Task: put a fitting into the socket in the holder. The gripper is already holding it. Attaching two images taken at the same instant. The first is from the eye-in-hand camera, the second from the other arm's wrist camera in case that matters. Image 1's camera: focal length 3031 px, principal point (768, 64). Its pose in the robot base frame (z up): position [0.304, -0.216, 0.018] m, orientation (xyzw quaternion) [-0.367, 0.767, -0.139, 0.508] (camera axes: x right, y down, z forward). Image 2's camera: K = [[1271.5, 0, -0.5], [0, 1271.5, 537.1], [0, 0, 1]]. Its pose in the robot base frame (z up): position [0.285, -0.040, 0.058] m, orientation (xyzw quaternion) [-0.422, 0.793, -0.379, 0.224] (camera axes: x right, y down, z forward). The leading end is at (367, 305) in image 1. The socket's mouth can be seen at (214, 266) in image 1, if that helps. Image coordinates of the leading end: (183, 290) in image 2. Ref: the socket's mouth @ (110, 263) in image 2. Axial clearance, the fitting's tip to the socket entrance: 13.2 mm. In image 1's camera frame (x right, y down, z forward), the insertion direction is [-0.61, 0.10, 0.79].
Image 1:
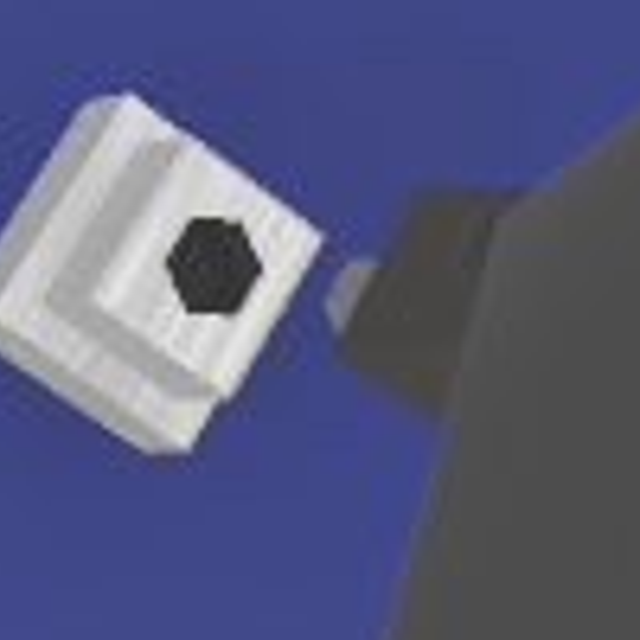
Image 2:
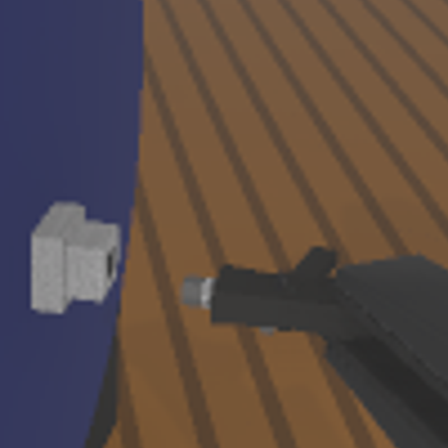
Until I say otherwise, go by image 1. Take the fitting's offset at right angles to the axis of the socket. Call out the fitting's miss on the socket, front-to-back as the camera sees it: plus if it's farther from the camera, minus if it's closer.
+1.4 mm
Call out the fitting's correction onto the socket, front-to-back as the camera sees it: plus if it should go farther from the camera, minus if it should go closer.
-1.4 mm
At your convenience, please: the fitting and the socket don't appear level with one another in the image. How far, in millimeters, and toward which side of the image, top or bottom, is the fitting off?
Toward the bottom, 2.7 mm
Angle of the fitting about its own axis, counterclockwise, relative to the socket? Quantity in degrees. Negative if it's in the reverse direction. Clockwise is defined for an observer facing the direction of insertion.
2.4
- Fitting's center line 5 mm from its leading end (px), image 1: (419, 302)
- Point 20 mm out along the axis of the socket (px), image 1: (408, 246)
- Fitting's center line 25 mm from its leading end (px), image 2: (333, 307)
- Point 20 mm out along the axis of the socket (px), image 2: (226, 276)
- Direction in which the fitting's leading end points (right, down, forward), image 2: [-0.95, -0.17, 0.27]
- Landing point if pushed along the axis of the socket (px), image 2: (108, 281)
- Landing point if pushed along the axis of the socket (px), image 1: (242, 315)
